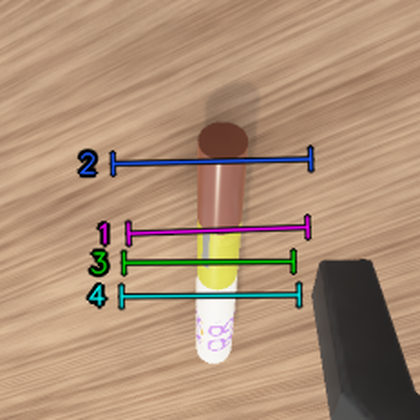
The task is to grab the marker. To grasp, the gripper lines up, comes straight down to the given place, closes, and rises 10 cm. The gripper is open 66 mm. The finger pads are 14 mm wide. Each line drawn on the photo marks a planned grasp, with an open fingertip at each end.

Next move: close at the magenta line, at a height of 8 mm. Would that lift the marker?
Yes.
